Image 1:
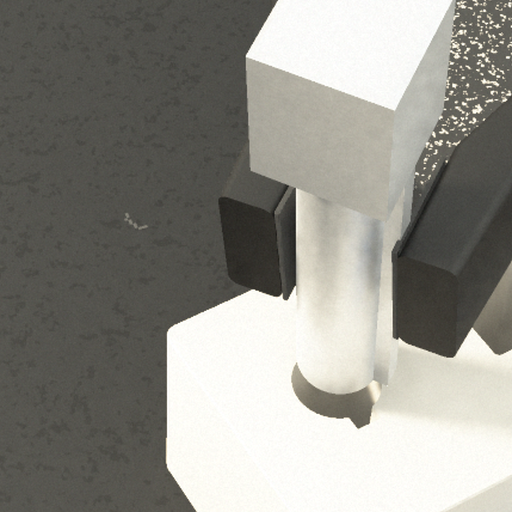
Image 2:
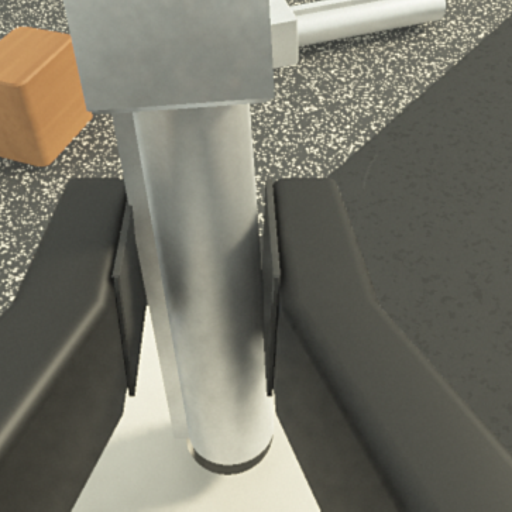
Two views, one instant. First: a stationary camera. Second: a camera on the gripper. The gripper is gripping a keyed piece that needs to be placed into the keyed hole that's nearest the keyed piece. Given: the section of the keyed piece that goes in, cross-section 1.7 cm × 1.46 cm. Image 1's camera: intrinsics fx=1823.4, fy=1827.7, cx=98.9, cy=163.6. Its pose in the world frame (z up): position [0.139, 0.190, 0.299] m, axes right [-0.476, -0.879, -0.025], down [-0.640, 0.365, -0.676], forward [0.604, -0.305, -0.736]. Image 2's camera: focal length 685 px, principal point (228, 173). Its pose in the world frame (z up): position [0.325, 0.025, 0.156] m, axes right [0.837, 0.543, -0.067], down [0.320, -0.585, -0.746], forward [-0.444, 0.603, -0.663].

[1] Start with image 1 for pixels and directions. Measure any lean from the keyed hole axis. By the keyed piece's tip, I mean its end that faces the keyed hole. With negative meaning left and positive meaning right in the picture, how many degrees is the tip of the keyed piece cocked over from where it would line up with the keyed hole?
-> 2°
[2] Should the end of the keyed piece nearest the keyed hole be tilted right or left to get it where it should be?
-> left
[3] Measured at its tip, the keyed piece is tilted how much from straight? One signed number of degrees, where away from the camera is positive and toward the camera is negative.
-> +10°
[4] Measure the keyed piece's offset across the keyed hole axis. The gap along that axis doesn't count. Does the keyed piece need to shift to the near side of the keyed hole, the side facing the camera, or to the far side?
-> near
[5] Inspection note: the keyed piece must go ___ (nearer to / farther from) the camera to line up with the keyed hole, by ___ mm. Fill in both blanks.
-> Nearer to, 2 mm
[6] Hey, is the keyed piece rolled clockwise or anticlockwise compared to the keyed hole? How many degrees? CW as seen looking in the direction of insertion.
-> Anticlockwise, 33°
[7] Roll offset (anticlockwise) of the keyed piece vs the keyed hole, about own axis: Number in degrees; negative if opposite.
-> 33
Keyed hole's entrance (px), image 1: (336, 381)
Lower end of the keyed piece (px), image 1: (339, 355)
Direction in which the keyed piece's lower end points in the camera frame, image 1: [0.09, 0.54, 0.83]
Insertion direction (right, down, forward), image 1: [0.03, 0.68, 0.74]
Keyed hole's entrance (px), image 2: (229, 431)
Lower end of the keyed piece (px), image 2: (230, 426)
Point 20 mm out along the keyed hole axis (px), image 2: (221, 369)
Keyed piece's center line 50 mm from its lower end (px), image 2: (200, 180)
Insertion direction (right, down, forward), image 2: [0.07, 0.75, 0.66]
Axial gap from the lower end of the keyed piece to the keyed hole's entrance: 5 mm
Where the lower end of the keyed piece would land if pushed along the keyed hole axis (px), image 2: (232, 440)
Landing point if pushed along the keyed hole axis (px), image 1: (337, 372)
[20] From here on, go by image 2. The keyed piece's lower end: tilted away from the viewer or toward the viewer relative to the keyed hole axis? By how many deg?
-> Toward, 10°
